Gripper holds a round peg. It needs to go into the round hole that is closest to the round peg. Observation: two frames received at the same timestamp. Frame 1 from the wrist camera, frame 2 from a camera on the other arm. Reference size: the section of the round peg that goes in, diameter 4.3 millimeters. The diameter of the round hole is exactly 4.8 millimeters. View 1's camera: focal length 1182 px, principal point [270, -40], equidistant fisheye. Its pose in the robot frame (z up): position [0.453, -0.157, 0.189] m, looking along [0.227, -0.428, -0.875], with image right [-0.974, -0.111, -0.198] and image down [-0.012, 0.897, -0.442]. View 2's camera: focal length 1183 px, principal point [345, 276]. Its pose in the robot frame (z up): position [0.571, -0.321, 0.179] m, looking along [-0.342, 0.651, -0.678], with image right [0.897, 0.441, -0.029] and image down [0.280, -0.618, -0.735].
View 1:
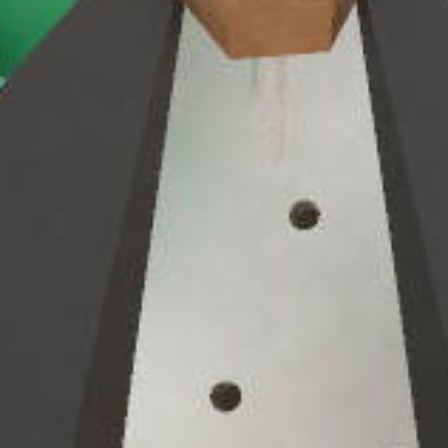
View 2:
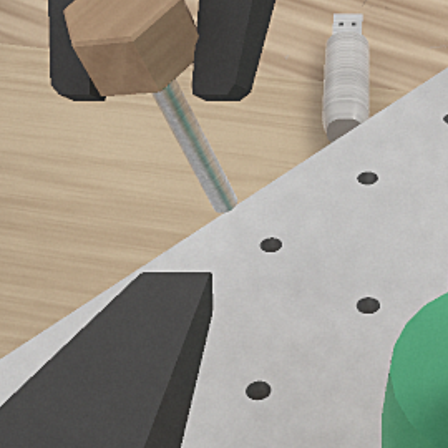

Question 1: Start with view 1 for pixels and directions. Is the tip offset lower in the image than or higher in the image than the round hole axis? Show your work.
Tip at [271, 147], round hole at [304, 215]
Gap along the axis ≈ 42.0 mm
Pushed straight in, it lands at [326, 229]
Its miss has a component of 15.6 px toward the bottom of the picture
Scale that way ≈ 6.31 px/mm
Offset = 15.6 / 6.31 = 2.5 mm
Final answer: lower
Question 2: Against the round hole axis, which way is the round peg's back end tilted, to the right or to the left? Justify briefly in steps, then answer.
Tip at [271, 147]
20 mm back along its center line: [271, 55]
If it were straight, that would be at [233, 89]
The difference has a component of 36.5 px to the right
At about 9.4 px/mm, that's 36.5 / 9.4 = 3.9 mm
Its back end leans asin(3.9 / 20) = 11° that way, so its tip points to the left
Final answer: right
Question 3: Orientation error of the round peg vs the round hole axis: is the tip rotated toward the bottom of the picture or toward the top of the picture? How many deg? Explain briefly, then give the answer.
Tip at [271, 147]
20 mm back along its center line: [271, 55]
If it were straight, that would be at [233, 89]
The difference has a component of 34.7 px toward the top of the picture
At about 8.91 px/mm, that's 34.7 / 8.91 = 3.9 mm
Its back end leans asin(3.9 / 20) = 11° that way, so its tip points toward the bottom of the picture
Final answer: 11° down
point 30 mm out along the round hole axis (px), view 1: [264, 158]
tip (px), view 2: [225, 203]
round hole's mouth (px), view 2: [258, 390]
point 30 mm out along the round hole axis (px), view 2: [244, 271]
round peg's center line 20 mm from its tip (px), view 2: [179, 115]
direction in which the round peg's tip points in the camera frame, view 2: [0.28, 0.62, 0.73]
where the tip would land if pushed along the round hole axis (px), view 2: [247, 377]
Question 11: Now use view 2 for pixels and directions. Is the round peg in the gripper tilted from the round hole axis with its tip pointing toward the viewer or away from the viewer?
away
